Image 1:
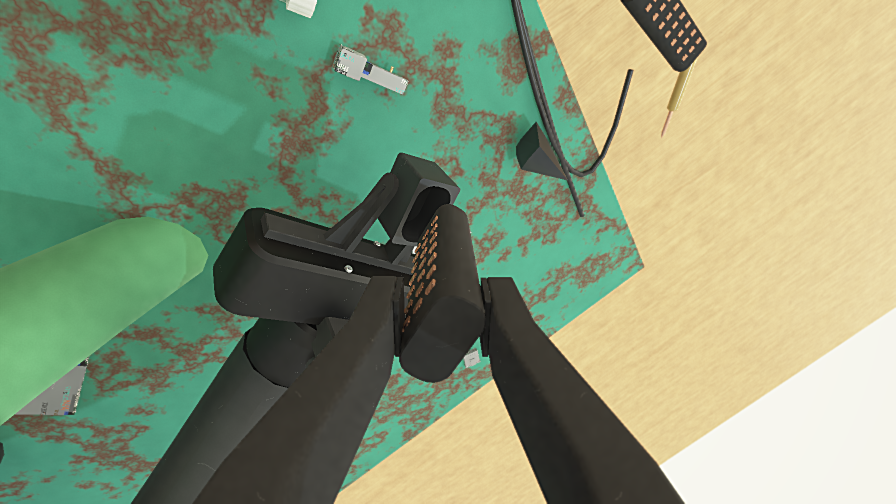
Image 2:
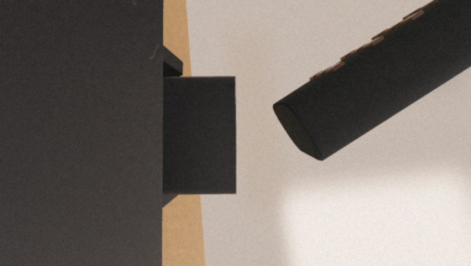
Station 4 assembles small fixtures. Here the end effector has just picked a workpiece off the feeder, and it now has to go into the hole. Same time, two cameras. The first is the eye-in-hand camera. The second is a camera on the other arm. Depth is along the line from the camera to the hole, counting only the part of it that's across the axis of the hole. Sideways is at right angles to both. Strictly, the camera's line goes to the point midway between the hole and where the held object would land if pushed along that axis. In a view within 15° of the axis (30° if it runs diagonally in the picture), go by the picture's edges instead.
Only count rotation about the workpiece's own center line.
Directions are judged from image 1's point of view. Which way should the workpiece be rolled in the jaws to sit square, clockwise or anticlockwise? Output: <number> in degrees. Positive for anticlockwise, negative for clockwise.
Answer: 31
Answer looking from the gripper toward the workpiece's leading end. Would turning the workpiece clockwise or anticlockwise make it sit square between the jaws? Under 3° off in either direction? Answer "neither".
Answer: Anticlockwise
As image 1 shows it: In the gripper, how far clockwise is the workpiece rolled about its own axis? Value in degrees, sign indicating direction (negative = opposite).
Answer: 31
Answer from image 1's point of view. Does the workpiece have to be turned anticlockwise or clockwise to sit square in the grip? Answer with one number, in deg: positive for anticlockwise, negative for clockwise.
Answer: 31
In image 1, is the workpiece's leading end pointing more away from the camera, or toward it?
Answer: Away
